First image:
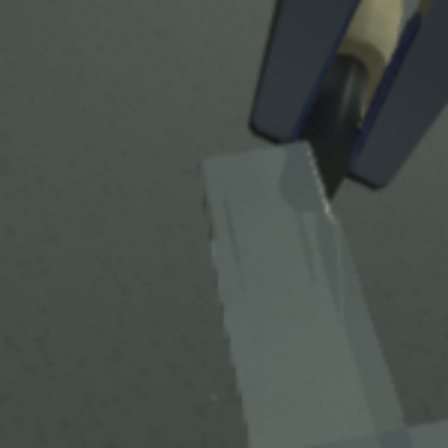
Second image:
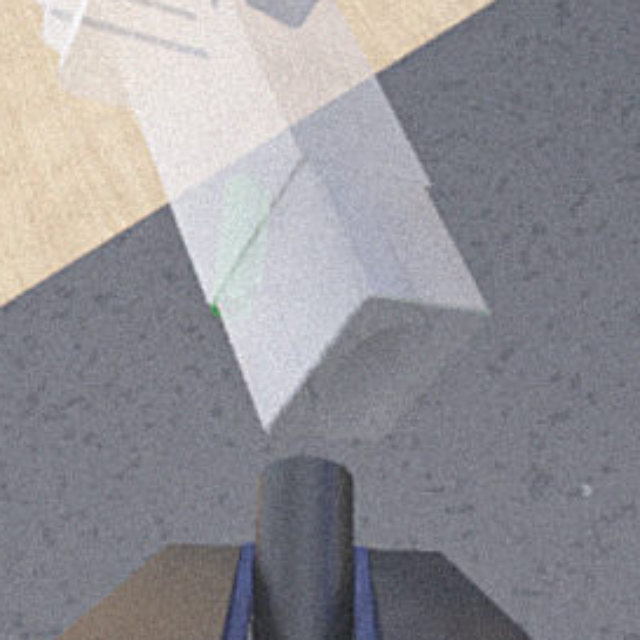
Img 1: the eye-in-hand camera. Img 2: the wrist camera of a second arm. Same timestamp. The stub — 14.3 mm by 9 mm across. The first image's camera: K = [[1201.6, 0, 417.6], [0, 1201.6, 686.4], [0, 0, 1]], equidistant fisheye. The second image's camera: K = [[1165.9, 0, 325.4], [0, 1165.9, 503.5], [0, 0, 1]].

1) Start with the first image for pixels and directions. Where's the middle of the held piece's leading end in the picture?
[259, 205]
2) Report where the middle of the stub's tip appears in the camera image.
[313, 176]
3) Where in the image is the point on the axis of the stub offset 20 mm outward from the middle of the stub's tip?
[296, 244]
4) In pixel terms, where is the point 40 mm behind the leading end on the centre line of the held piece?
[311, 404]
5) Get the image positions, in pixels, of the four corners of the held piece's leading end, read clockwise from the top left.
[196, 159], [309, 139], [317, 248], [214, 267]
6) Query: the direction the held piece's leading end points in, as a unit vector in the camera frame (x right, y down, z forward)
[-0.24, -0.87, 0.43]
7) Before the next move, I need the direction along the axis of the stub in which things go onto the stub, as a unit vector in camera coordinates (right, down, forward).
[0.06, -0.81, 0.58]
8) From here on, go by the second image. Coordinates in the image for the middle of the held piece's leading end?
[376, 375]
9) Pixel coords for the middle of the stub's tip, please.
[305, 497]
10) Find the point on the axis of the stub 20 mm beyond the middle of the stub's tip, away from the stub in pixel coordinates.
[308, 332]
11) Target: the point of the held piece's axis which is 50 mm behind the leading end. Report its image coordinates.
[234, 59]
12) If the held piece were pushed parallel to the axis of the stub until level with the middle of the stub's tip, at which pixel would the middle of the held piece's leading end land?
[378, 498]
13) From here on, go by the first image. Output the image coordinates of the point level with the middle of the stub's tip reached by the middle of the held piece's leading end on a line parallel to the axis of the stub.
[274, 157]
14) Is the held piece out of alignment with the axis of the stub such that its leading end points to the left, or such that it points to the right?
Left
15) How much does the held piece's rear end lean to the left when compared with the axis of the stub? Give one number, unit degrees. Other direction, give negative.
-19
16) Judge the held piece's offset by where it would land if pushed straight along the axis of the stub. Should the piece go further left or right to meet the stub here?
right
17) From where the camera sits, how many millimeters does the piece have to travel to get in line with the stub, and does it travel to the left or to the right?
6.7 mm, to the right
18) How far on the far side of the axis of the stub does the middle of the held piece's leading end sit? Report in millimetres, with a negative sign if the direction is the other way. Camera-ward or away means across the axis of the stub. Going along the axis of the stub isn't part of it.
-1.6
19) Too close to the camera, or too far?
Too close.
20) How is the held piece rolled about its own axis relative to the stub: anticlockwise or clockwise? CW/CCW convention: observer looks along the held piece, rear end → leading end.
Anticlockwise
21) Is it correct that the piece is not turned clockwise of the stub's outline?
Yes
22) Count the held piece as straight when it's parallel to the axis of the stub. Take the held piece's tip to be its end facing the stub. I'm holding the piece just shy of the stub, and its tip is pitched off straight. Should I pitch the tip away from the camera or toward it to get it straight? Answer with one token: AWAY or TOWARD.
AWAY
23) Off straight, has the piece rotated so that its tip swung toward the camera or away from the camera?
Toward the camera
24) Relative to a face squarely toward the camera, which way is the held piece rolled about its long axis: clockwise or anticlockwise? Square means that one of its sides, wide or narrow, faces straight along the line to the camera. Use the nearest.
Clockwise
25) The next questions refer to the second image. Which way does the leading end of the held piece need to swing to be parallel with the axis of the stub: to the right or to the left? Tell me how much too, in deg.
Left, 19 deg
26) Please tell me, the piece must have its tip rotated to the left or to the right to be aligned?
To the left.
